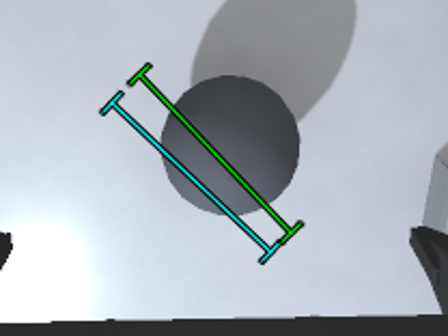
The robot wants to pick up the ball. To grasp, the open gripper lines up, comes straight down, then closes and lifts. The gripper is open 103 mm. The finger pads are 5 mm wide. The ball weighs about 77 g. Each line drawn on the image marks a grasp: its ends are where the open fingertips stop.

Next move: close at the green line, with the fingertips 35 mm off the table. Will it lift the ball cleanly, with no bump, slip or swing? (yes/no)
yes
